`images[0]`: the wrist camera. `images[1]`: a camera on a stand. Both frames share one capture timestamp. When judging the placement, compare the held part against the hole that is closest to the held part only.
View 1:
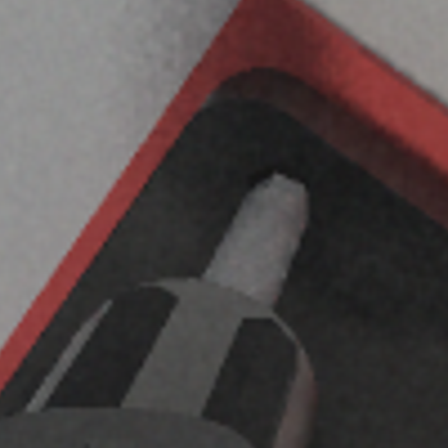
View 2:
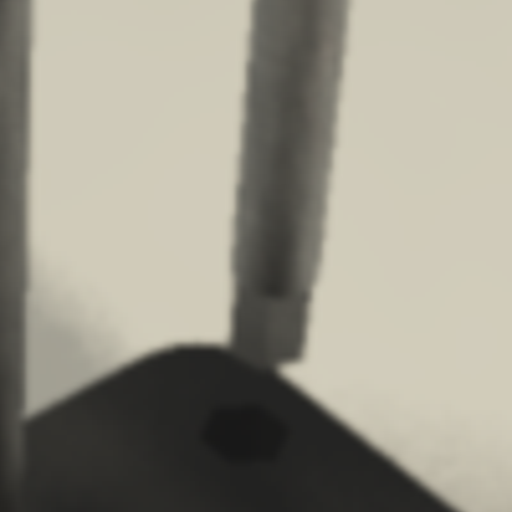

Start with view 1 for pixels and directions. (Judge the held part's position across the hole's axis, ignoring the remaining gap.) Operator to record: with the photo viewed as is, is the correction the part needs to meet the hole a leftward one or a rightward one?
Leftward

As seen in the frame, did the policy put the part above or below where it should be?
Above

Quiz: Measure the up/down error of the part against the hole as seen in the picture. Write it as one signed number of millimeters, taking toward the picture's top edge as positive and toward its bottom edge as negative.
+1.3 mm

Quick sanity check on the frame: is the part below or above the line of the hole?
Above

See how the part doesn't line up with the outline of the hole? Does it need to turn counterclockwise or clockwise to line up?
clockwise

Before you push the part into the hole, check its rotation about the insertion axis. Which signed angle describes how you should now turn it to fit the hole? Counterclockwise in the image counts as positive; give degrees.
-12°

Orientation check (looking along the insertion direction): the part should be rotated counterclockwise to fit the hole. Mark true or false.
False
